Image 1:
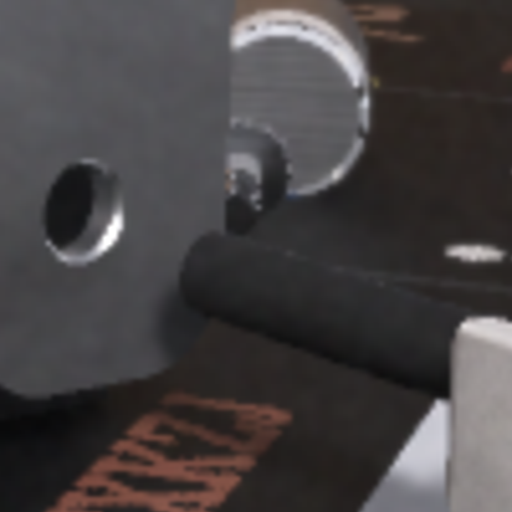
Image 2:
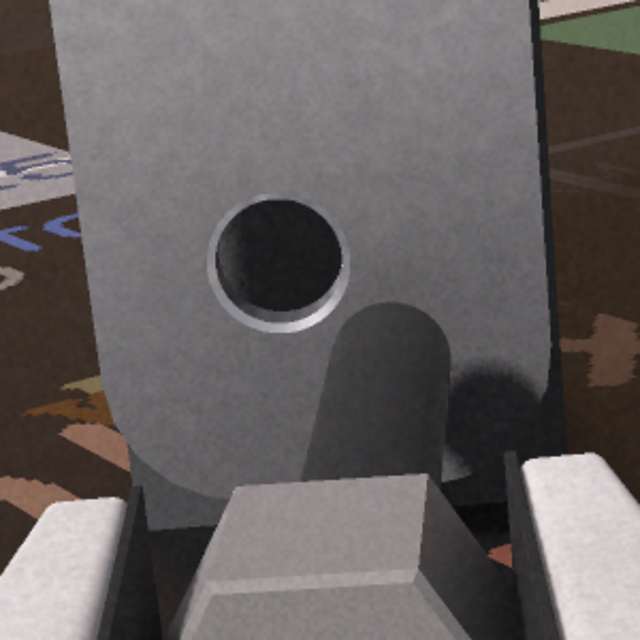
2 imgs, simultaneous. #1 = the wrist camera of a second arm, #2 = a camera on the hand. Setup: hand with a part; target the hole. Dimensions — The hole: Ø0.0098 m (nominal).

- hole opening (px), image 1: (83, 211)
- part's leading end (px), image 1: (212, 272)
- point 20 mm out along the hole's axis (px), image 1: (217, 250)
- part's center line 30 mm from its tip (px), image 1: (419, 343)
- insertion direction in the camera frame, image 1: [-0.60, -0.09, 0.79]
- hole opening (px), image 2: (278, 263)
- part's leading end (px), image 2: (391, 360)
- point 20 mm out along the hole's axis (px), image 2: (264, 336)
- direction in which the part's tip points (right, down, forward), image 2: [0.07, -0.39, 0.92]
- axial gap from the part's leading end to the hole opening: 10.9 mm
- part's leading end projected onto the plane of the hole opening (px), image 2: (391, 319)
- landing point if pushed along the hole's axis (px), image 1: (141, 251)

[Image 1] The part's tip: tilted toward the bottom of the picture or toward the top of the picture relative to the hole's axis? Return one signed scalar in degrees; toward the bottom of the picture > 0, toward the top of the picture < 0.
-1.3

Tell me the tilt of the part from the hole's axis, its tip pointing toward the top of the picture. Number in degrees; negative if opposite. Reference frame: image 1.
+1.3

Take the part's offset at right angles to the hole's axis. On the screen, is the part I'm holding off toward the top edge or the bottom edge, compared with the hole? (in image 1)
bottom

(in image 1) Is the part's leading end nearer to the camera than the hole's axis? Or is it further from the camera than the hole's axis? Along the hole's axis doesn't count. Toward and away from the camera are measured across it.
further

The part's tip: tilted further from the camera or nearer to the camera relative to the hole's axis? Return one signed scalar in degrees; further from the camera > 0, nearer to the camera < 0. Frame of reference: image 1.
+2.3

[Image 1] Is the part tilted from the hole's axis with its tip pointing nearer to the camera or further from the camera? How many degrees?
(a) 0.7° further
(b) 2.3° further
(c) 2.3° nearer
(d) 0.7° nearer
b
